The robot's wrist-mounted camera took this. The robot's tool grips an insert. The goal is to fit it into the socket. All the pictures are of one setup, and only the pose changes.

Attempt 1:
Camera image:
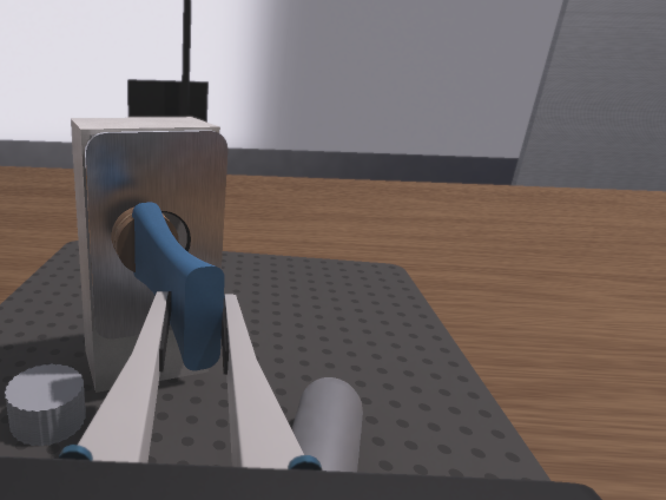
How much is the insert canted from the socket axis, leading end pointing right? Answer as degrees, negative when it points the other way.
0
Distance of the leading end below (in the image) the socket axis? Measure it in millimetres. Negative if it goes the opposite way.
-9
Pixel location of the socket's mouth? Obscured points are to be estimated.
(158, 243)

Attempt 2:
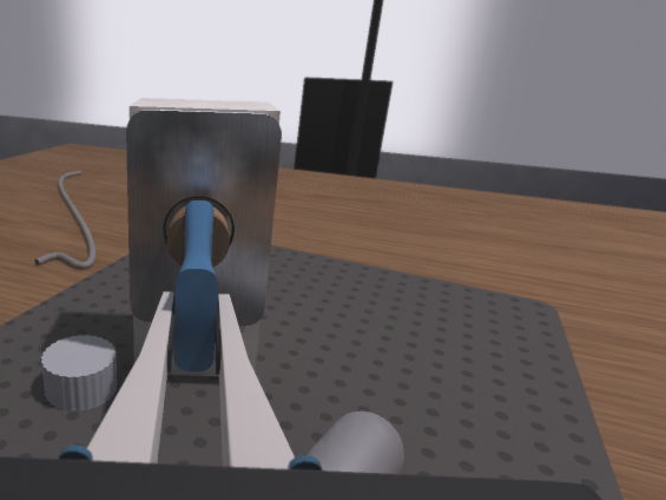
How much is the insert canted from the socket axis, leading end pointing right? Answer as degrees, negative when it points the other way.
0
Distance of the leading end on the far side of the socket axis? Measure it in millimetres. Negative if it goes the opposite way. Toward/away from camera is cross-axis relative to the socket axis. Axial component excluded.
0
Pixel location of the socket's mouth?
(198, 230)

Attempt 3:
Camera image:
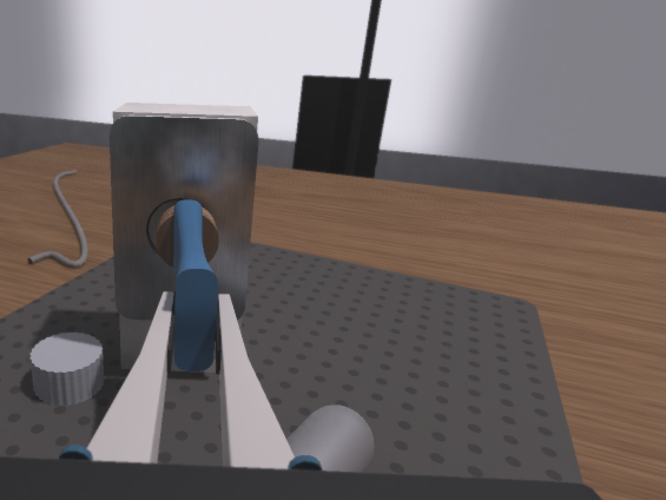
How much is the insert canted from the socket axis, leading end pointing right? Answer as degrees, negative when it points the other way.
-4
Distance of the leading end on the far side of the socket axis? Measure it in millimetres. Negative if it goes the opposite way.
-4
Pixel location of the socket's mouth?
(180, 231)

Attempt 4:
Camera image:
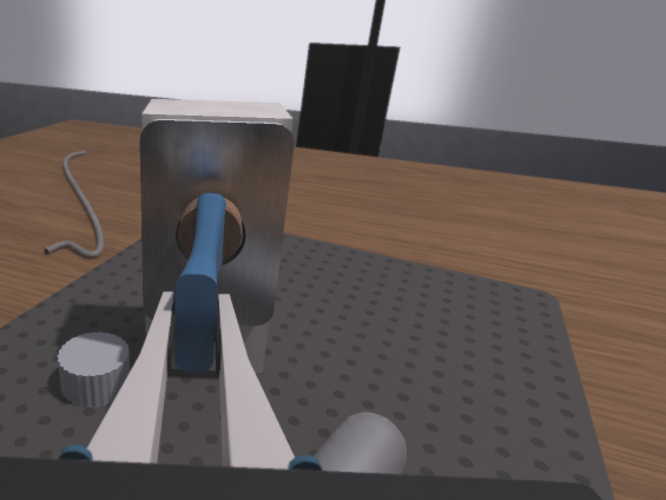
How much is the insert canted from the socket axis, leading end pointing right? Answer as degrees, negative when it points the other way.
4
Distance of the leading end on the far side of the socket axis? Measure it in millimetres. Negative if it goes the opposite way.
-8
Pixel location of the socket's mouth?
(210, 236)

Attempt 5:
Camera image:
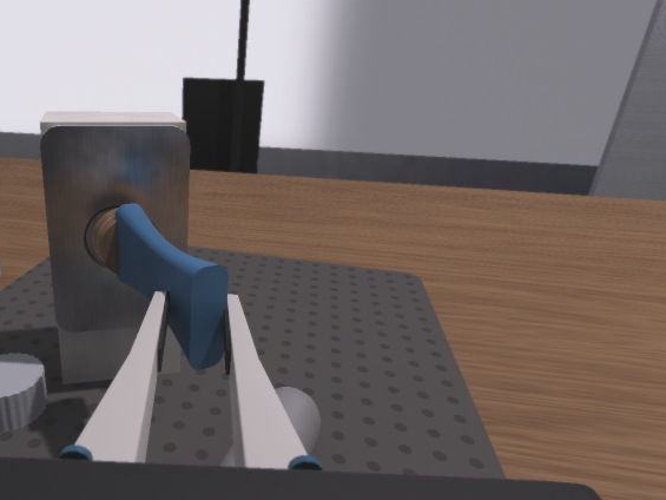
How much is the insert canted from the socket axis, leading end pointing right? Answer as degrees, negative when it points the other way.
-14
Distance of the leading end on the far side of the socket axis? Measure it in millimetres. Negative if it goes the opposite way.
-6
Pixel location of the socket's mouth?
(118, 238)

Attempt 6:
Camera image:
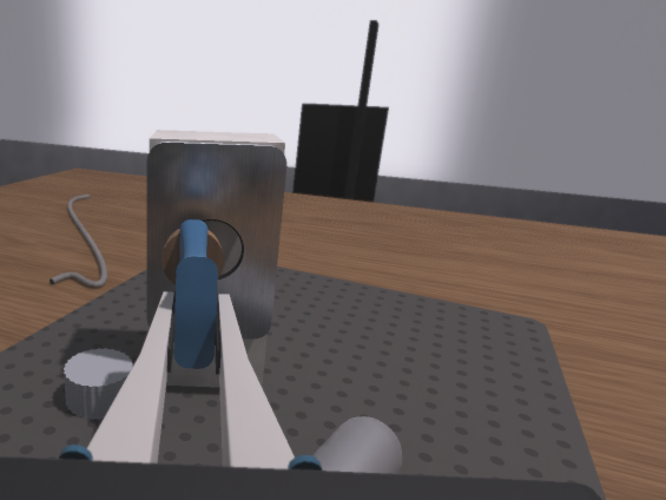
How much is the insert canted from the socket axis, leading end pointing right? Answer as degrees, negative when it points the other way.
-2
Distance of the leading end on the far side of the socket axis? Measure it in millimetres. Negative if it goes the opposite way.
-4
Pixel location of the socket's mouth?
(211, 250)

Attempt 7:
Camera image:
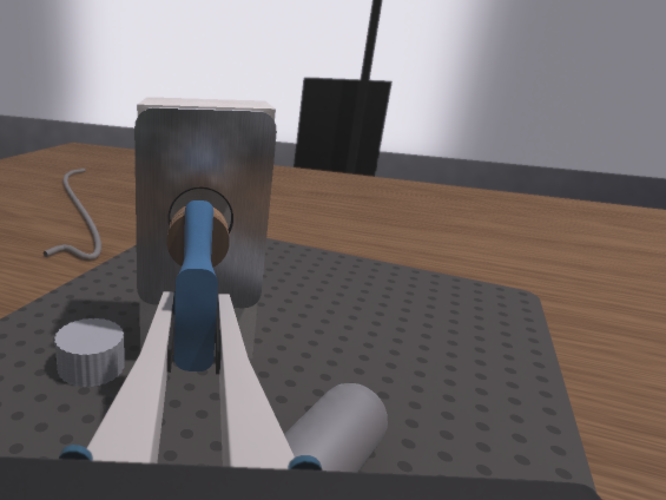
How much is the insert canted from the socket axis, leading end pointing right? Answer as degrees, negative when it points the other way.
0
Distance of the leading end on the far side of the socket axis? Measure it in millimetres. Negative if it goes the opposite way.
-1
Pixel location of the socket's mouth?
(200, 219)
